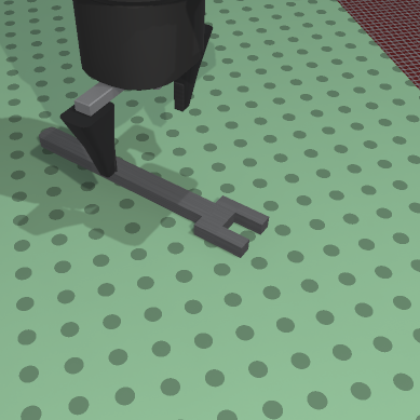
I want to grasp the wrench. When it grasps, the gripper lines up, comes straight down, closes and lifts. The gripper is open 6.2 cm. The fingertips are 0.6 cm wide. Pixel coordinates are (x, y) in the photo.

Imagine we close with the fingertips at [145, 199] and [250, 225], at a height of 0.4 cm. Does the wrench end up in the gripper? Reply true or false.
false
